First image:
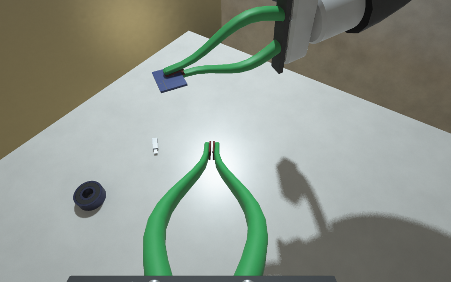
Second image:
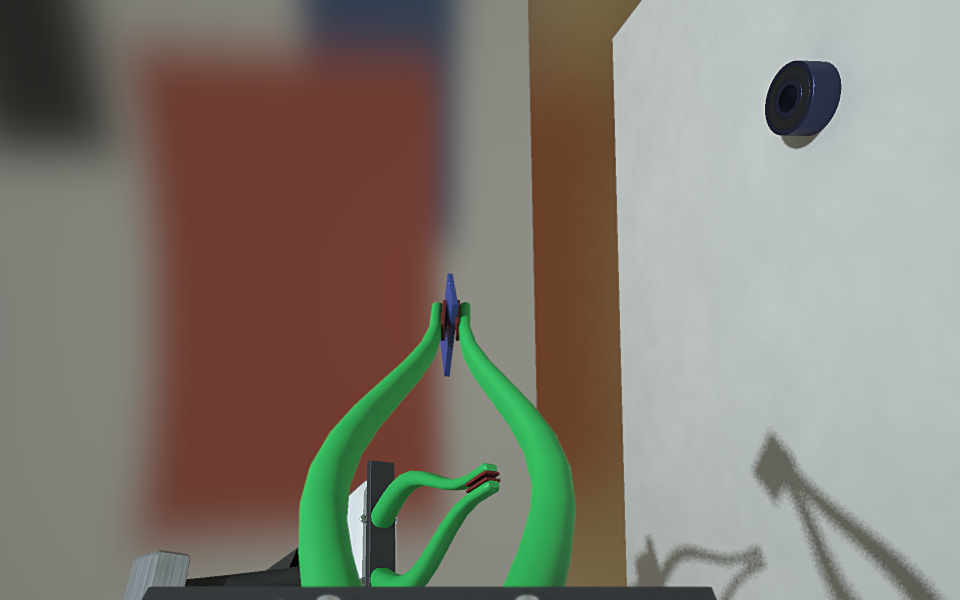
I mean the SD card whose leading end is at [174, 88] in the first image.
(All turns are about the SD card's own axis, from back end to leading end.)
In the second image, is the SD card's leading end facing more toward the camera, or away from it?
away

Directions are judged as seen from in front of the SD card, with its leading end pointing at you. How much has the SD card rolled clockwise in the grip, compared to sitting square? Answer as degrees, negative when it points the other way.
6.4

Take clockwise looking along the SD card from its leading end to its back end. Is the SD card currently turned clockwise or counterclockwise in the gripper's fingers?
clockwise
